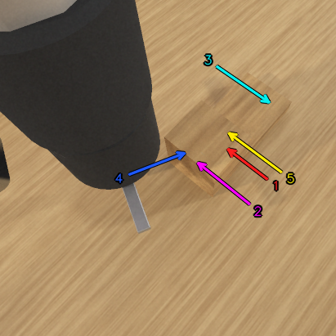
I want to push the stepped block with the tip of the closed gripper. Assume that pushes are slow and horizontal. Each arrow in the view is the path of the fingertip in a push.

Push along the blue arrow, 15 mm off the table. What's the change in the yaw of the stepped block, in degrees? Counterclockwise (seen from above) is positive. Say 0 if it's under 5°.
0
